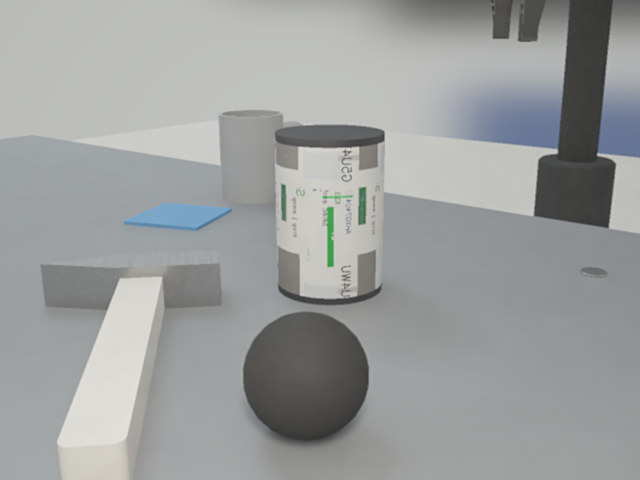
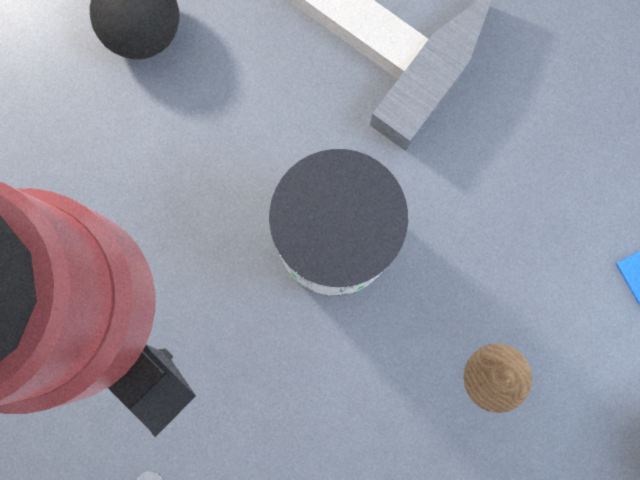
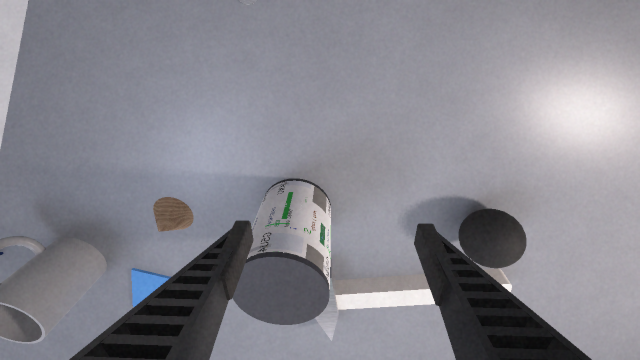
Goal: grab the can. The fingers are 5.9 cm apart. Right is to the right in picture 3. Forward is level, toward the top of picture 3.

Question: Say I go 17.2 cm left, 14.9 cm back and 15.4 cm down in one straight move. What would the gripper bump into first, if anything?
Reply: The can
